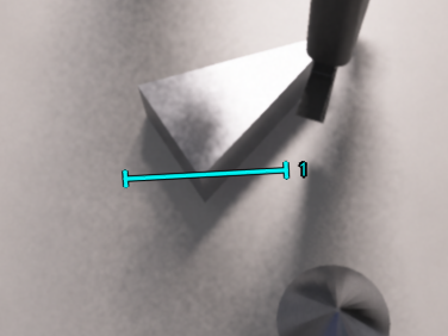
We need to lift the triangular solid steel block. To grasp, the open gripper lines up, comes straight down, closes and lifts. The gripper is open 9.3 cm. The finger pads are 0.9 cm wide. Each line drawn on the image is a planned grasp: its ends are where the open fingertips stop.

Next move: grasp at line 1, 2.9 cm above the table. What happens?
It slips out of the fingers as they lift.
